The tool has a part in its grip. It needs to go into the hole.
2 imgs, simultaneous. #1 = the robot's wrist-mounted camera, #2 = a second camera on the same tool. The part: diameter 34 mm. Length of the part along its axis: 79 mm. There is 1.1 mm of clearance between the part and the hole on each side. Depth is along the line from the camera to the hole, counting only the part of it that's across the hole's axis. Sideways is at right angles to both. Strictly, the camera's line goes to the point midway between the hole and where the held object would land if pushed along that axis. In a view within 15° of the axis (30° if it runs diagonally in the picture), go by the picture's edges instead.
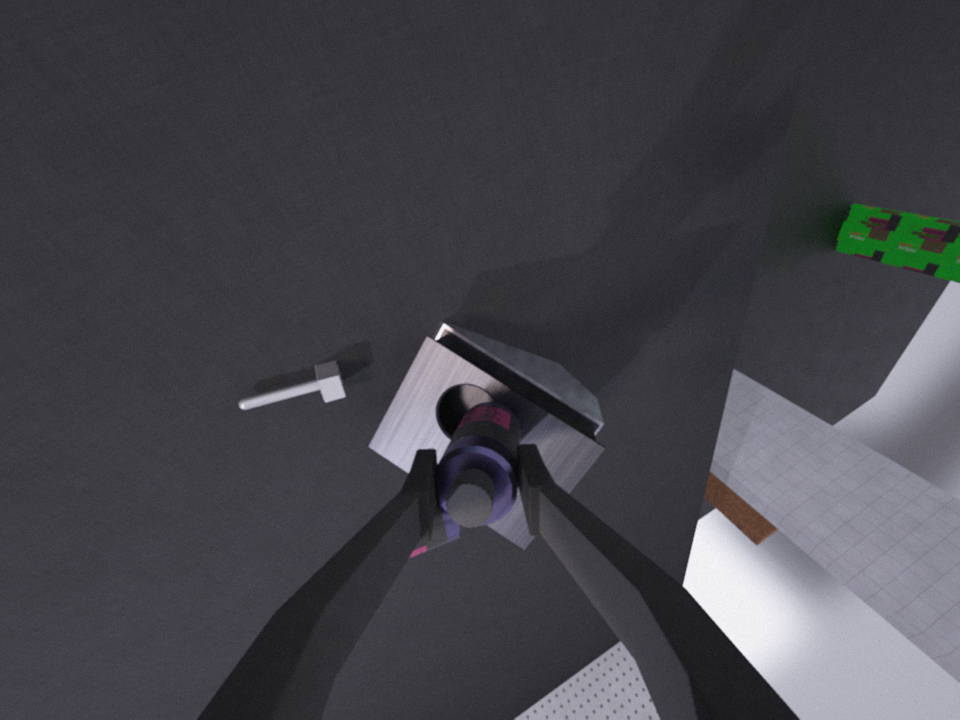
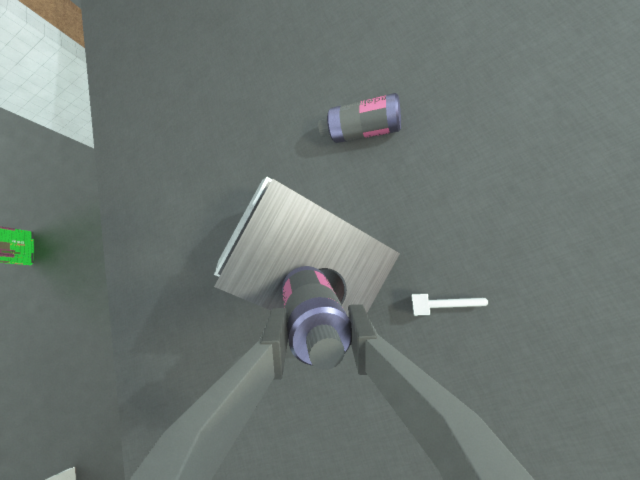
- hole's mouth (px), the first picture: (467, 415)
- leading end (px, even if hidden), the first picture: (490, 429)
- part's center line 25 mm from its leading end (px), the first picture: (485, 446)
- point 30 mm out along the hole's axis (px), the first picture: (452, 437)
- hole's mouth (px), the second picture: (322, 292)
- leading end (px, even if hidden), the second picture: (305, 287)
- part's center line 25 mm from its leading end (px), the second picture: (310, 302)
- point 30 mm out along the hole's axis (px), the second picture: (335, 308)
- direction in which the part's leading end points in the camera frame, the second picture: [-0.18, -0.24, 0.95]
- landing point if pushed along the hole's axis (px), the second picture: (304, 286)
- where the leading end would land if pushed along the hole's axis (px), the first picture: (491, 428)
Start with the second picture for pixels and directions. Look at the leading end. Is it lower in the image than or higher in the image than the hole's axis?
higher
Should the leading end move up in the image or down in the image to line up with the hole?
down
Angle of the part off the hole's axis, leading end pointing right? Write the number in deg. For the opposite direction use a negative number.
+5
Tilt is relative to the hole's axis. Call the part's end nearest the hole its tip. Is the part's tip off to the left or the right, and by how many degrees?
The right, 5°
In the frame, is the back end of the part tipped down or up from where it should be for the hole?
down
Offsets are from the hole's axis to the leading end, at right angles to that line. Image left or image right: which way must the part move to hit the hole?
Image right
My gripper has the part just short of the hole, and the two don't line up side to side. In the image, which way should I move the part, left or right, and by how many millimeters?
Right, 14.1 mm
